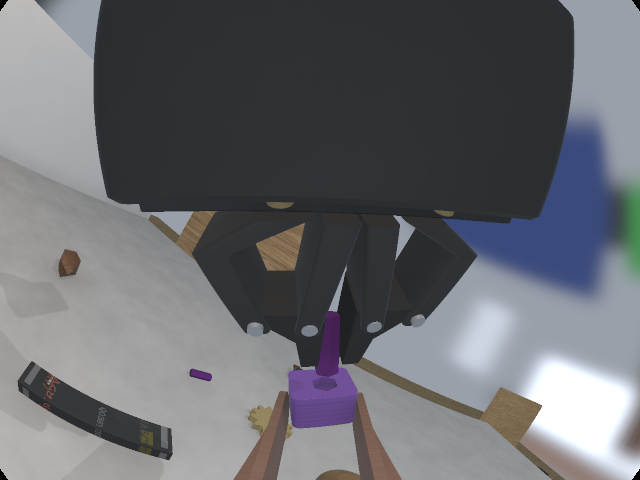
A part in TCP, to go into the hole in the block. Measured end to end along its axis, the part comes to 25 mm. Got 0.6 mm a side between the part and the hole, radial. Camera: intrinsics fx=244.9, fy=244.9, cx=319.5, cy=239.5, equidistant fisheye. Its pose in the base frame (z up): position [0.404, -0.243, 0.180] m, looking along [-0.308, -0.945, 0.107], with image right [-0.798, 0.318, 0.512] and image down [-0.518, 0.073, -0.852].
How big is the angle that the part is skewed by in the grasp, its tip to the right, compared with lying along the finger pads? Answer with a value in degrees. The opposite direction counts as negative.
0

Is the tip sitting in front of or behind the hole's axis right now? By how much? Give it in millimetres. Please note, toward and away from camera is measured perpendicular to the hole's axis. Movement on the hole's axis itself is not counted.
2.3 mm in front

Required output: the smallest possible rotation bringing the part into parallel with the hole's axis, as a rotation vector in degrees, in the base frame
[-4, 0, 3]

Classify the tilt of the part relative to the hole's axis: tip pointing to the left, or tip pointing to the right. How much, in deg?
1° right

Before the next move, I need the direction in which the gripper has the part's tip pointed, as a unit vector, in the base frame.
[-0.50, 0.11, -0.86]

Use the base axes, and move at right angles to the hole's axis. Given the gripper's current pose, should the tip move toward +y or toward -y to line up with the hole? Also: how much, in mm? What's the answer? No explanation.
2.3 mm -y

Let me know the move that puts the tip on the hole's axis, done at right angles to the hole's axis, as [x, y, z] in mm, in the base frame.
[-0.3, -2.3, 0.1]

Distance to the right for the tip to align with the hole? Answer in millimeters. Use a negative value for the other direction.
-0.6

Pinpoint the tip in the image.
[326, 371]

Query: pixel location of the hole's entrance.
[324, 383]

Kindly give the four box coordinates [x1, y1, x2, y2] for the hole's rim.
[312, 376, 337, 390]

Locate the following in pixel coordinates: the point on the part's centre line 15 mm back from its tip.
[327, 338]

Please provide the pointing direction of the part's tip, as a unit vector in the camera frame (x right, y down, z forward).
[-0.01, 1.00, -0.04]

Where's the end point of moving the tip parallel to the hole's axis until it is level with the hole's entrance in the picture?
[325, 386]

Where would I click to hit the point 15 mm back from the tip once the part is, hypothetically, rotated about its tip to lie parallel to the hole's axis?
[328, 340]
